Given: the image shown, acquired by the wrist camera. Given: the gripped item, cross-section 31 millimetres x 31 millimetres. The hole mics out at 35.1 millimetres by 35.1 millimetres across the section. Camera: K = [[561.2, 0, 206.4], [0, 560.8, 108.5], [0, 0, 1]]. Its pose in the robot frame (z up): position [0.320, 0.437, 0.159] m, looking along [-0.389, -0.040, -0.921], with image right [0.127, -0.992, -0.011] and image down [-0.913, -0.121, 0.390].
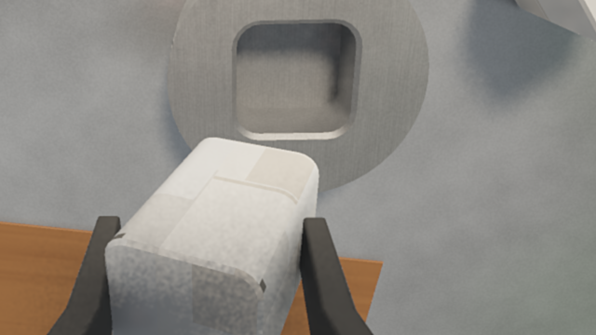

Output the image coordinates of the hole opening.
(295, 82)
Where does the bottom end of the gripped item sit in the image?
(255, 198)
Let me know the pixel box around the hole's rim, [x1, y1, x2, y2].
[236, 23, 359, 136]
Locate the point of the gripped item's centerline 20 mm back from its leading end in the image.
(227, 244)
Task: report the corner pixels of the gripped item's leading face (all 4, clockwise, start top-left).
(201, 136), (317, 157), (308, 259), (201, 232)
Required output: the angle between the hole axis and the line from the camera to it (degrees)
22
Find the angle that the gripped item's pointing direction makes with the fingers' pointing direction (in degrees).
24
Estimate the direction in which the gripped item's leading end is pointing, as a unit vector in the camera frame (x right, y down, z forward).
[0.38, -0.38, 0.85]
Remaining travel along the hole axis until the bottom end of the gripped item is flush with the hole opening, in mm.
36 mm
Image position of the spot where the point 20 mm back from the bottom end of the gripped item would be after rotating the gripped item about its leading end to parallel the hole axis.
(261, 247)
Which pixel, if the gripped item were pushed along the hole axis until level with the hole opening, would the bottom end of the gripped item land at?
(247, 135)
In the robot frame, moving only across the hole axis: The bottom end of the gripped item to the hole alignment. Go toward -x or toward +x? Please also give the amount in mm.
19 mm +x
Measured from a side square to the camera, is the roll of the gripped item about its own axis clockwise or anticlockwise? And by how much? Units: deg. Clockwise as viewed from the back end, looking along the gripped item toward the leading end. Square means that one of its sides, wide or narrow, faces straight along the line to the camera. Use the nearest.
24° anticlockwise
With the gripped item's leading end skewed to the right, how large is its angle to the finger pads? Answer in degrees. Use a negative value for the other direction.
22
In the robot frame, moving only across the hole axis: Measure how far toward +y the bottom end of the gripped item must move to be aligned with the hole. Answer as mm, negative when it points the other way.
-12
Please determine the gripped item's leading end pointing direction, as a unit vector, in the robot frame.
[0.06, -0.36, -0.93]
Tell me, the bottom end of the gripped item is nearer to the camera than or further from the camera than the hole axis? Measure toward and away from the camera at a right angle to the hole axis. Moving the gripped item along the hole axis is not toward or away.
further
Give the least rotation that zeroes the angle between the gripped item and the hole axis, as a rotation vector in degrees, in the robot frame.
[21, 4, 0]
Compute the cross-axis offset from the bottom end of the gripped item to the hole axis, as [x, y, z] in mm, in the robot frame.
[19.3, -11.6, 0.0]
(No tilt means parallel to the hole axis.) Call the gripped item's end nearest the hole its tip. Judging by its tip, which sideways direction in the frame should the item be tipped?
Left
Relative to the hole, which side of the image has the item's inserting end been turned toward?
Right
